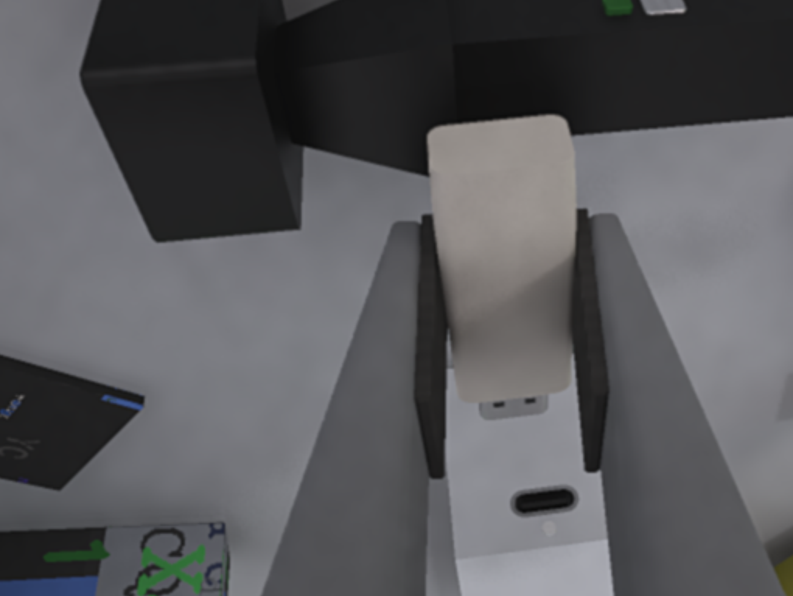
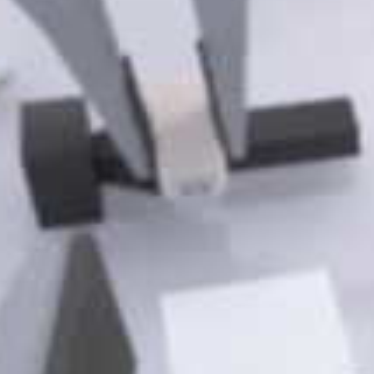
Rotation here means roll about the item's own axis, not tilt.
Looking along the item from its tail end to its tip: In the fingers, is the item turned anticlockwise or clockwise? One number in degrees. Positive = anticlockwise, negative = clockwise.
5

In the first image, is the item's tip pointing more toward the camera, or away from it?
Away
